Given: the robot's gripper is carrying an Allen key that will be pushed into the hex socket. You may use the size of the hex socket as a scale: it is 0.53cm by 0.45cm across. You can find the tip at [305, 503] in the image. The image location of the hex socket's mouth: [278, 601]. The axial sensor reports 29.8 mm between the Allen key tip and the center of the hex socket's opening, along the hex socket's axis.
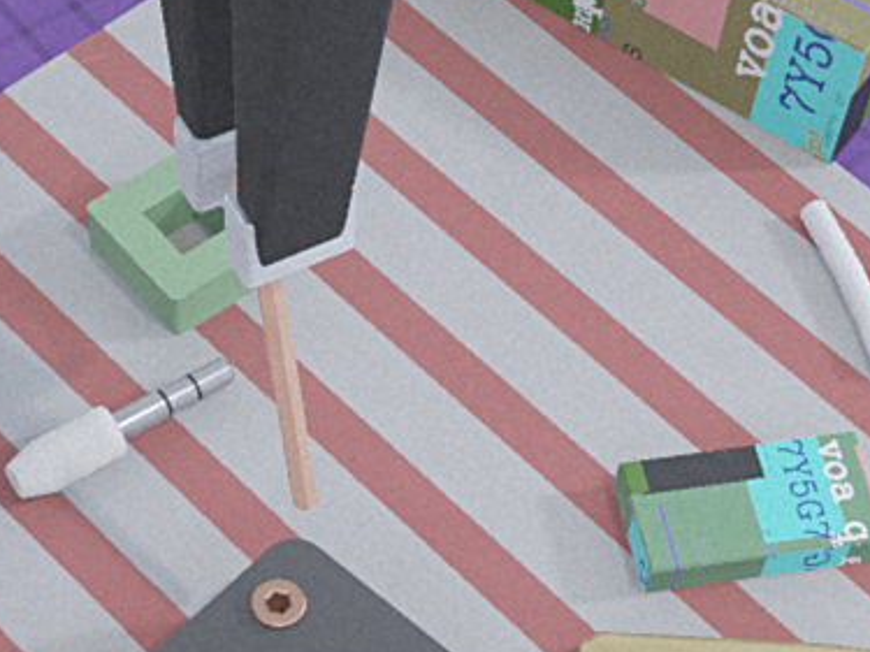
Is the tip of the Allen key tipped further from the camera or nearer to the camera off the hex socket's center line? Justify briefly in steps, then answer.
Tip at [305, 503]
30 mm back along its center line: [283, 370]
If it were straight, that would be at [309, 410]
The difference has a component of 45.0 px further from the camera
At about 4.71 px/mm, that's 45.0 / 4.71 = 9.6 mm
Its rear end leans asin(9.6 / 30) = 19° that way, so its tip points nearer to the camera
Final answer: Nearer

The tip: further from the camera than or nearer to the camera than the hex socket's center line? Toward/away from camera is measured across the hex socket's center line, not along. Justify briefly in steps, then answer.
Tip at [305, 503], hex socket at [278, 601]
Gap along the axis ≈ 29.8 mm
Pushed straight in, it lands at [301, 586]
Its miss has a component of 16.0 px further from the camera
Scale that way ≈ 4.42 px/mm
Offset = 16.0 / 4.42 = 3.6 mm
Final answer: Further

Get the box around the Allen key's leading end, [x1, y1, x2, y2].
[292, 496, 317, 511]

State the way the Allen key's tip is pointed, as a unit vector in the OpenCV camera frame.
[0.12, 0.73, 0.67]

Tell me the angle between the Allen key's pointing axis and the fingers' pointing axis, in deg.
19°
